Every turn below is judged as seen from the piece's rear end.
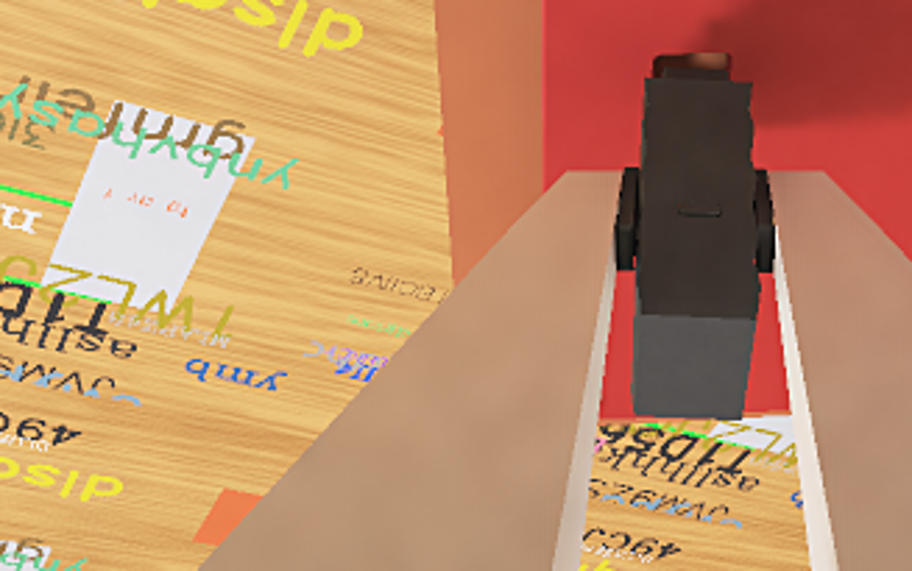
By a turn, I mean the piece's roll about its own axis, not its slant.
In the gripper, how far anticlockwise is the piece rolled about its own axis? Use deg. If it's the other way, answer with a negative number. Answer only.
-4
